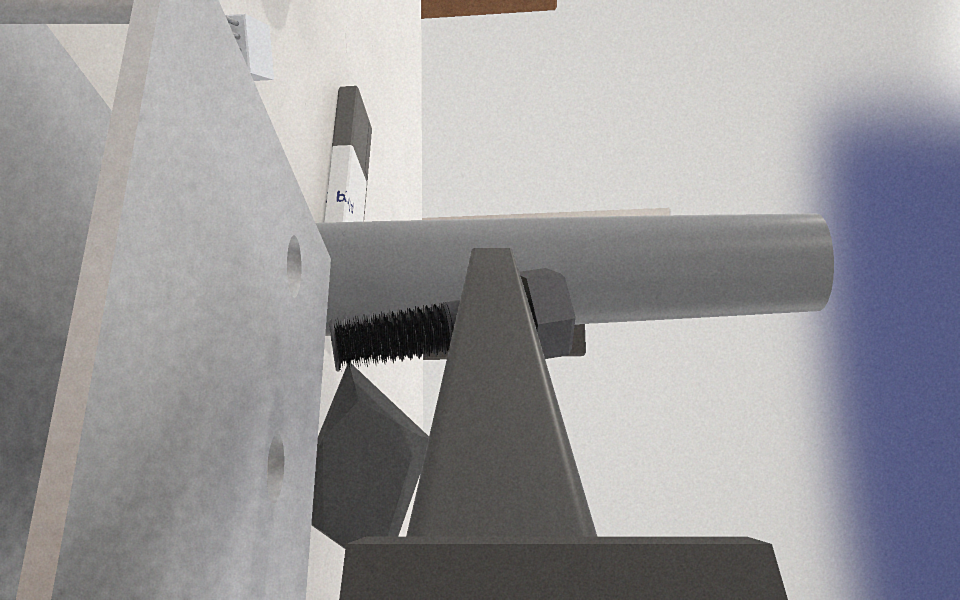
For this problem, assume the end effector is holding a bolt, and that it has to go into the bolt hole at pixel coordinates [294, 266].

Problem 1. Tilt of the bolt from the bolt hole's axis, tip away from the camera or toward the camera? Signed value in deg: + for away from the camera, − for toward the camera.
-11

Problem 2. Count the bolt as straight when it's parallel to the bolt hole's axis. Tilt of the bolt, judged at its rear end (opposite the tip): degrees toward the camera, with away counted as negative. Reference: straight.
-11°

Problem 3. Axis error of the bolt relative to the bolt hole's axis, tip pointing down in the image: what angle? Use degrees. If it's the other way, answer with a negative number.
9

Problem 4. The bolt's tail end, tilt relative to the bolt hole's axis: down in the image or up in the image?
Up

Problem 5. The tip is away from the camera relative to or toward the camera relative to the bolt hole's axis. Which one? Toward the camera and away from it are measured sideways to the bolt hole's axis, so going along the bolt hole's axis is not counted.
Toward

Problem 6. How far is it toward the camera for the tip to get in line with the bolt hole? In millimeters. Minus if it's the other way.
-4.7
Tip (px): [332, 345]
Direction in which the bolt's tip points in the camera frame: [-0.97, 0.14, -0.19]
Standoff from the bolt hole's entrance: 6.6 mm
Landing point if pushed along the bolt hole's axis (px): [286, 345]
